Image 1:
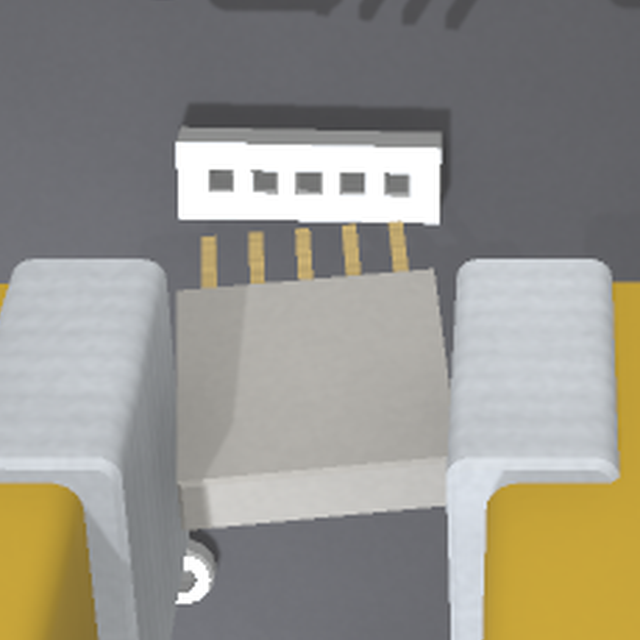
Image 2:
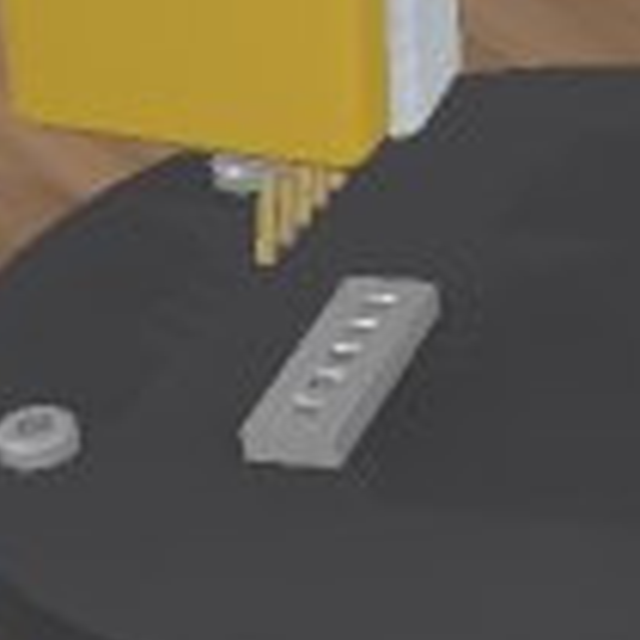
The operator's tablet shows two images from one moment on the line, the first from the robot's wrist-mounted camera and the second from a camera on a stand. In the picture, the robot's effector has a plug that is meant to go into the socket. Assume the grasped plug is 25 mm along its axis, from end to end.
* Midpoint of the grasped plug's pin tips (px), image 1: (302, 233)
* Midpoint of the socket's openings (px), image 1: (308, 183)
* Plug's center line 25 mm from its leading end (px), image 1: (319, 490)
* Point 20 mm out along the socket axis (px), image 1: (283, 330)
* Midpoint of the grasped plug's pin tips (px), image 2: (301, 221)
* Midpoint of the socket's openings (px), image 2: (341, 354)
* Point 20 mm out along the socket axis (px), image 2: (301, 91)
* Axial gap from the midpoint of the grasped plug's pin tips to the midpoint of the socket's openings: 10.0 mm
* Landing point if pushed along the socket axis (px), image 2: (321, 348)
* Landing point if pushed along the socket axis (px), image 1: (314, 165)

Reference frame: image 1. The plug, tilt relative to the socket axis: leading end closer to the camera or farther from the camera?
Closer

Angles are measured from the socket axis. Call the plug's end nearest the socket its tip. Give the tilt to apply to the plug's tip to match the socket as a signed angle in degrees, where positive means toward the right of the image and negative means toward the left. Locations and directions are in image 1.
+9°

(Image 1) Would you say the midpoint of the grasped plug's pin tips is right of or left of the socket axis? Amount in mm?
Right, 0.2 mm

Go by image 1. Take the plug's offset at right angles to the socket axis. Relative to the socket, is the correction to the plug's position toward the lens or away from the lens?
Away from the lens

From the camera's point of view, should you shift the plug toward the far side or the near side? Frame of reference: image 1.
The far side

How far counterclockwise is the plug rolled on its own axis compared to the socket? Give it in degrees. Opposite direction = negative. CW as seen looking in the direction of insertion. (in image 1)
2

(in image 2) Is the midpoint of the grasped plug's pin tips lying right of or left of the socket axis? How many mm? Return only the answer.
Left, 1.3 mm
